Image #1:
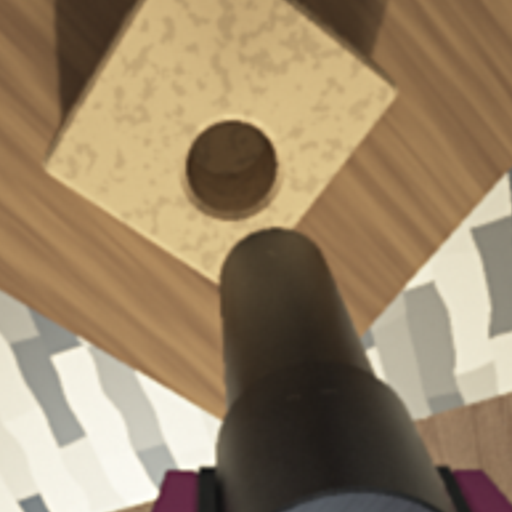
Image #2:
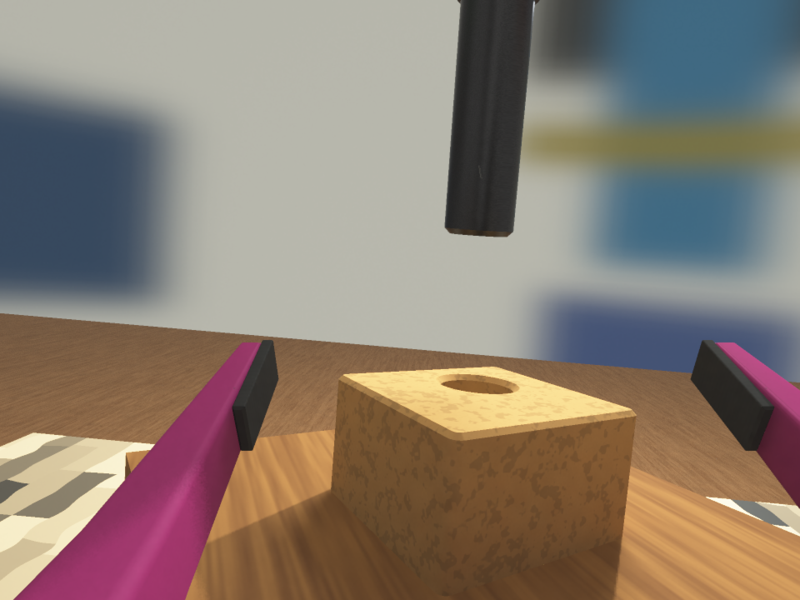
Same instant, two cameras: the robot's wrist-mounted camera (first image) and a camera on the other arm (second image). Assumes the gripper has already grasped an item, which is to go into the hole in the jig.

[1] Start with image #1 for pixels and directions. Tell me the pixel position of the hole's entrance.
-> (232, 169)
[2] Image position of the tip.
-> (273, 278)
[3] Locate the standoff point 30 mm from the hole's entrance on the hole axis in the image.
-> (237, 205)
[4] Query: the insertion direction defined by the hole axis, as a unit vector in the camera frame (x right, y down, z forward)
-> [-0.02, -0.53, 0.85]
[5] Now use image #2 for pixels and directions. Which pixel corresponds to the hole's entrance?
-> (477, 383)
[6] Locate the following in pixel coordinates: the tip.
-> (478, 234)
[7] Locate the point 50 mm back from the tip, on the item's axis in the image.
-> (489, 92)
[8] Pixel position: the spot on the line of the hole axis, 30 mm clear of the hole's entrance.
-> (484, 299)
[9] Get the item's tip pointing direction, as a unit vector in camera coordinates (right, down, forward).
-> [-0.06, 0.98, 0.17]
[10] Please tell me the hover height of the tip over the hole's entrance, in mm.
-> 52.7 mm
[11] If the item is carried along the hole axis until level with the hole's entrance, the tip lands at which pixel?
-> (465, 375)
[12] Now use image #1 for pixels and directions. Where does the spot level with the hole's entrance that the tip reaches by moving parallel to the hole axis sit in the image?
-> (256, 204)
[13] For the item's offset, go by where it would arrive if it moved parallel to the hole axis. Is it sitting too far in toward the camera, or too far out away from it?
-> Too far out away from it
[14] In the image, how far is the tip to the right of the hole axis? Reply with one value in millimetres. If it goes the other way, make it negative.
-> 4.9
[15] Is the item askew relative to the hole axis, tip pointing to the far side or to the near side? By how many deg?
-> far side, 5°
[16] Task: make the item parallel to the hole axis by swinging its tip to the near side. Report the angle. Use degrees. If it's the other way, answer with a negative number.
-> 5
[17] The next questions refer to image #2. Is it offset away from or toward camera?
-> Away
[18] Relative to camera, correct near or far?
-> Near
